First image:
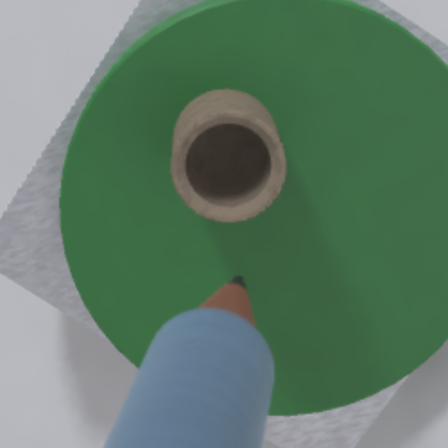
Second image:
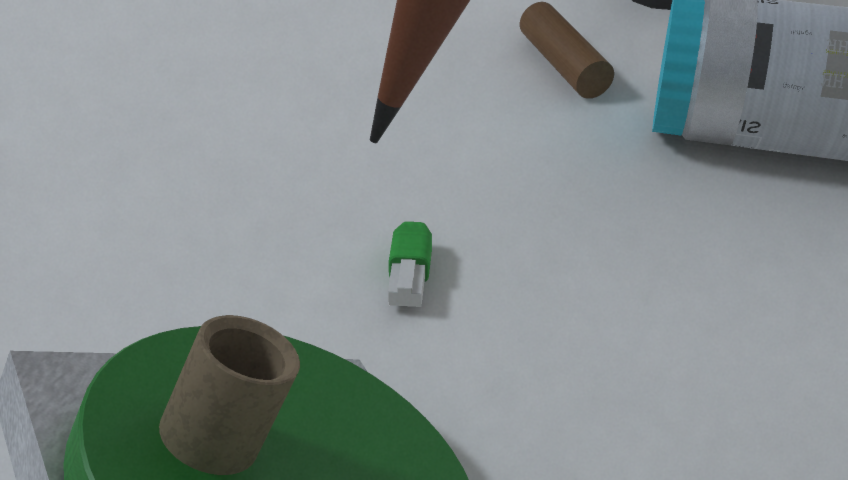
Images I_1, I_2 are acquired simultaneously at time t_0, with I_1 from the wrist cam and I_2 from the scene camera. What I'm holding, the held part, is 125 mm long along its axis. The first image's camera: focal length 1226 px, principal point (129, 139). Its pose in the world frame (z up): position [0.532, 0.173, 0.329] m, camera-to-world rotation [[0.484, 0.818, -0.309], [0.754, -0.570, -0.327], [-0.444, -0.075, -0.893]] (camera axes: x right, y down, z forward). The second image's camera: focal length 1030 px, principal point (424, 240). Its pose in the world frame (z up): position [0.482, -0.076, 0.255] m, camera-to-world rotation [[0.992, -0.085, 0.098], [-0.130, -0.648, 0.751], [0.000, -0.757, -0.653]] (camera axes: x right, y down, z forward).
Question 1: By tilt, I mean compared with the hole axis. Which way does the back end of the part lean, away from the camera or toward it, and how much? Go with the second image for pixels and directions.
Toward the camera, 7 degrees.
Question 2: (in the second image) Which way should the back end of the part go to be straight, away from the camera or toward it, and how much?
Away from the camera, 7 degrees.
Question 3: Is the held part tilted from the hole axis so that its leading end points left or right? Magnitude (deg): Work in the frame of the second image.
3 degrees right
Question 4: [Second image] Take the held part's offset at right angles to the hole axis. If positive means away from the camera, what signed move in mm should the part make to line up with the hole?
+2.0 mm
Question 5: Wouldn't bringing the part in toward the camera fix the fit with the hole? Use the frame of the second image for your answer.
No
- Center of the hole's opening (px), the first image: (228, 167)
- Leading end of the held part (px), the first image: (238, 280)
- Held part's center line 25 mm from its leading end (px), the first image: (222, 330)
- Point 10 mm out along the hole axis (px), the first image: (229, 178)
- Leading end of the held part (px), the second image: (373, 140)
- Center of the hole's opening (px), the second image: (250, 347)
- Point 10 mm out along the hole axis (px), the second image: (265, 314)
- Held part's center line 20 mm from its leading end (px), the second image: (406, 59)
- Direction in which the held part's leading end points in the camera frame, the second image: [-0.36, 0.77, 0.52]
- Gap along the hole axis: 61.5 mm
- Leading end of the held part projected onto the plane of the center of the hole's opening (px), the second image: (269, 361)
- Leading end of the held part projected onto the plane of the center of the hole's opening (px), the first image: (228, 192)
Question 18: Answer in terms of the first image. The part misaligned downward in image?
Yes
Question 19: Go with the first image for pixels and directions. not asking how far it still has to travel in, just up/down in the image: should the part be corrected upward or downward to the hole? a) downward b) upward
b
